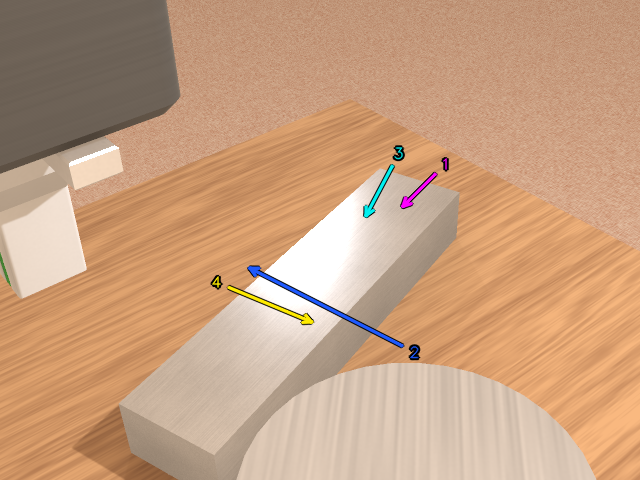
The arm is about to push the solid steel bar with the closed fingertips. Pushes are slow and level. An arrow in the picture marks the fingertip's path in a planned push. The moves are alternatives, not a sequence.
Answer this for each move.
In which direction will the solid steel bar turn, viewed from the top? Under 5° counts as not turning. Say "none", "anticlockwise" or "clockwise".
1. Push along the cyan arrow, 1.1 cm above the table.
none
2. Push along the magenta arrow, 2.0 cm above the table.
none
